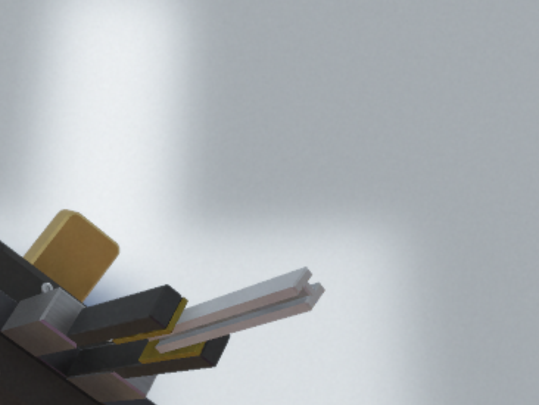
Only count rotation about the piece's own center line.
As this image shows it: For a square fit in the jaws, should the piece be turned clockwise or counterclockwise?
Counterclockwise
